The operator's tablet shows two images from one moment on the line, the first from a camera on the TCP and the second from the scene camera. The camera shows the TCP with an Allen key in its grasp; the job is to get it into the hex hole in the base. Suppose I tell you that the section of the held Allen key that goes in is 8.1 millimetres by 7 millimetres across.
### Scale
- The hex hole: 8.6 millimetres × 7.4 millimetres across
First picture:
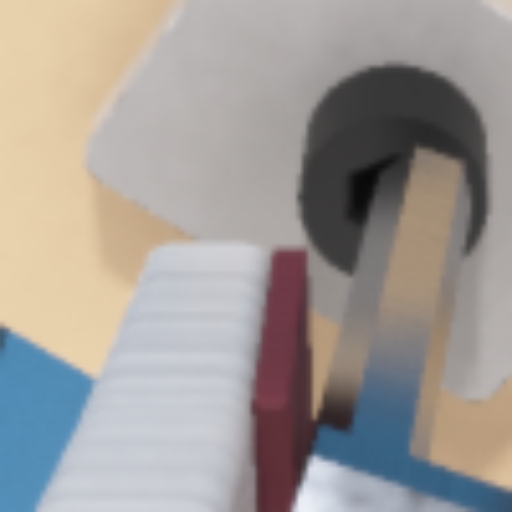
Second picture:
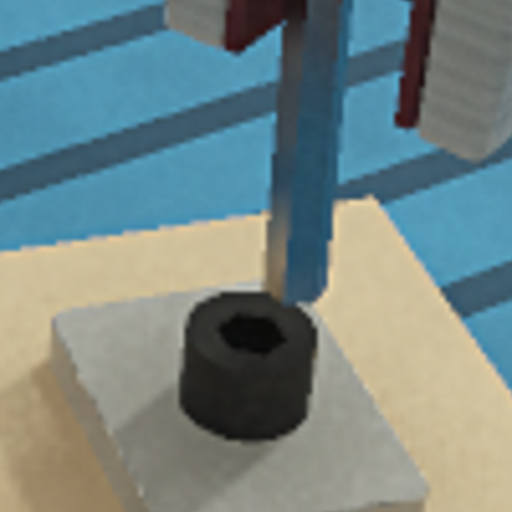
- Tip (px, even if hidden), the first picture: (426, 188)
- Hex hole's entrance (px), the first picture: (393, 202)
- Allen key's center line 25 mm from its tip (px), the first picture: (397, 322)
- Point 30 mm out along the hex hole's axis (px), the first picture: (383, 384)
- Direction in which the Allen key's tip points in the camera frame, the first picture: [0.07, -0.46, 0.88]
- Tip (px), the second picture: (294, 291)
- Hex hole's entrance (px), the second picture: (252, 331)
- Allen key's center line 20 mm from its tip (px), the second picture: (306, 149)
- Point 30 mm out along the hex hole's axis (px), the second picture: (277, 129)
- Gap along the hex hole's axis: 5.2 mm
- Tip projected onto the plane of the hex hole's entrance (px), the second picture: (289, 325)
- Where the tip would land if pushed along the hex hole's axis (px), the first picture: (427, 160)
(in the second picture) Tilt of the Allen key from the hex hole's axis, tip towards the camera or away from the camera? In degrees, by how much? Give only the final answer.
5 deg towards
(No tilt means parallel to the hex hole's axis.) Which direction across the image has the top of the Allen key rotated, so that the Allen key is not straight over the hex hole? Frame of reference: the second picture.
Left
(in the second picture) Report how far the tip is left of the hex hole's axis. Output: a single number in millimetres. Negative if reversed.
-4.5
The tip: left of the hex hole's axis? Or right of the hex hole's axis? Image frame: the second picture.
Right
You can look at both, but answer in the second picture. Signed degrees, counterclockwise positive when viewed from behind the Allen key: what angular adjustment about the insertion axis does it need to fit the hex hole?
-16
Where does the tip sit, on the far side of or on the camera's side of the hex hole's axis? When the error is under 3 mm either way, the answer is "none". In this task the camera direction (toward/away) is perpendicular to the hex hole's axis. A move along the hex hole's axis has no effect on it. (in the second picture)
none
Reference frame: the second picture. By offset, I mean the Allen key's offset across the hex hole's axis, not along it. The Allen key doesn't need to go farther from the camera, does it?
No, it doesn't.
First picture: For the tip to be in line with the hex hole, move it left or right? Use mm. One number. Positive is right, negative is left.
-2.7
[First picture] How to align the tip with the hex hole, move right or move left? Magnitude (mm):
2.7 mm left
